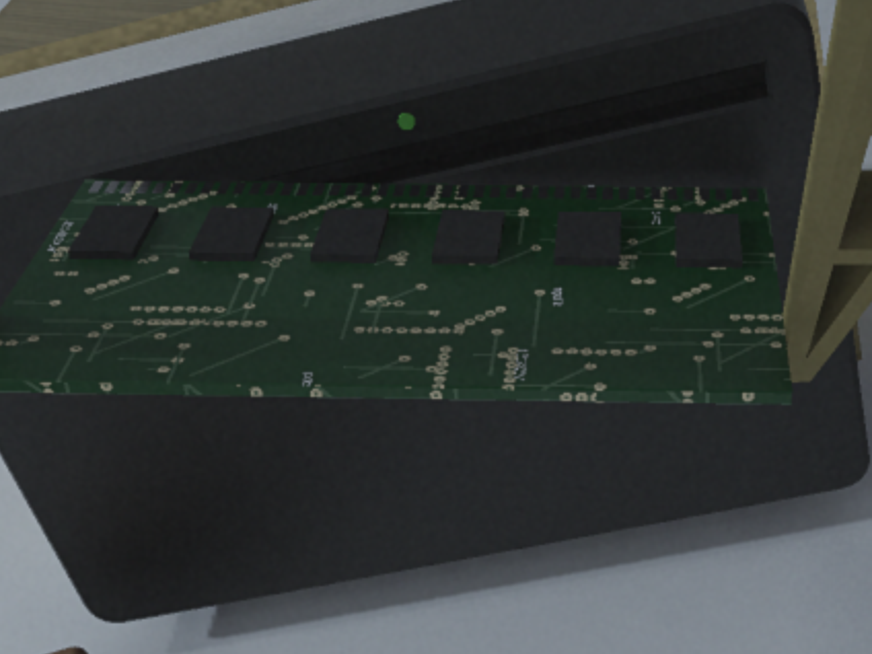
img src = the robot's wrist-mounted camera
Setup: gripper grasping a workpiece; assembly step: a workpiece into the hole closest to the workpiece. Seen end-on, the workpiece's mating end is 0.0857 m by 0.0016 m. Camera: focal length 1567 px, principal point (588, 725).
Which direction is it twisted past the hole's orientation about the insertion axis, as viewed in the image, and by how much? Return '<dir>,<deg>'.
clockwise,13
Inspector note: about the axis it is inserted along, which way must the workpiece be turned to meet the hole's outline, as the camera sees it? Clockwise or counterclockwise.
counterclockwise
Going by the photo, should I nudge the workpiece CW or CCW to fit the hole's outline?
Nudge it 13° CCW.
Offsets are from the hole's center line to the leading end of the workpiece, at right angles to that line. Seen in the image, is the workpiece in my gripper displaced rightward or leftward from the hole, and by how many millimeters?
Rightward, 1.3 mm
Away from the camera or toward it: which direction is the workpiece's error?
Away from the camera.
